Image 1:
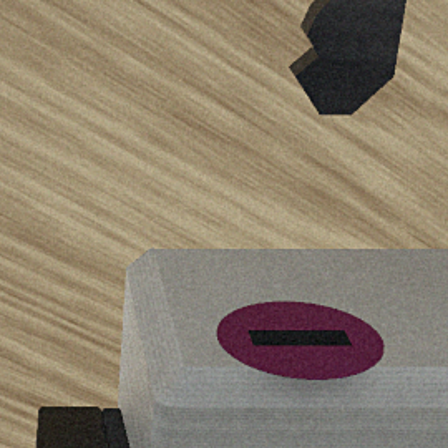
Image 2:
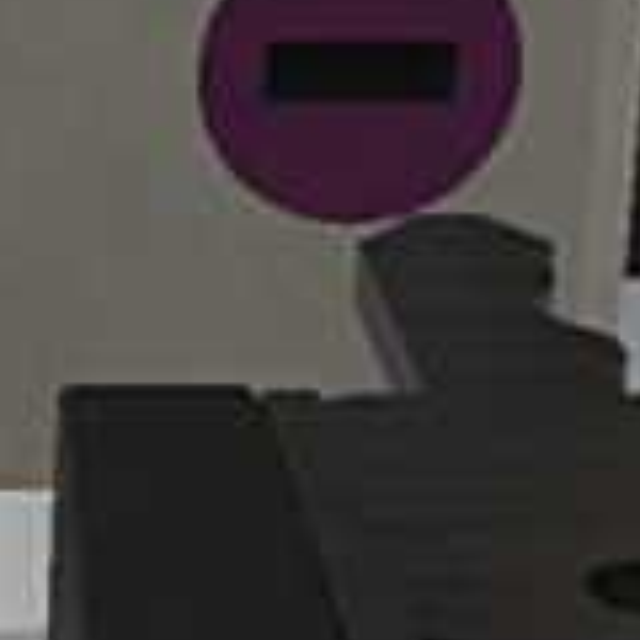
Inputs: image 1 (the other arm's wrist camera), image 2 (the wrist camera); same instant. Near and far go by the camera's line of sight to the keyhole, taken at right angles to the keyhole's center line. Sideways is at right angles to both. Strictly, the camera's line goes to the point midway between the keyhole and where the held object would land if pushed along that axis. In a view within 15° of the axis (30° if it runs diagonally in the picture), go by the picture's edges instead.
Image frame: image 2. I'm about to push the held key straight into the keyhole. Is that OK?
Yes. It's lined up and straight, so guide it straight in.
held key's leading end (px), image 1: (331, 110)
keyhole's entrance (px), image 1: (299, 338)
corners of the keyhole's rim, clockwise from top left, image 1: (247, 330), (344, 330), (352, 346), (253, 346)
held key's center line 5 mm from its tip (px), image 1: (341, 45)
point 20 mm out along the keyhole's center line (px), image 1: (332, 109)
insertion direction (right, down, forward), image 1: [0.00, 0.85, 0.52]
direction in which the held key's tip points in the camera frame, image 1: [0.00, 0.85, 0.52]
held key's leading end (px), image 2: (445, 243)
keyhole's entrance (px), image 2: (359, 72)
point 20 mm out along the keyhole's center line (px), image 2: (446, 244)
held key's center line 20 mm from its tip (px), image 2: (553, 458)
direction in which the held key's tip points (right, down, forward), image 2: [-0.03, -0.37, 0.93]
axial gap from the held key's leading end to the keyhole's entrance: 19.9 mm
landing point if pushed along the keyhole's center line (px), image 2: (359, 72)
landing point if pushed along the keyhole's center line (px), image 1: (299, 338)
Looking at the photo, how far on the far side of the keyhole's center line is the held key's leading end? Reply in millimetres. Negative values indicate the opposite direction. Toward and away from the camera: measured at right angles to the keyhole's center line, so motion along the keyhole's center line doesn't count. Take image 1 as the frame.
0.0
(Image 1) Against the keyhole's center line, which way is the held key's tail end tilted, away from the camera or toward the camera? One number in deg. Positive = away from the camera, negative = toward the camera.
0
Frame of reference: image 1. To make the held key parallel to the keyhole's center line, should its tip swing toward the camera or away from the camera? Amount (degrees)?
0°
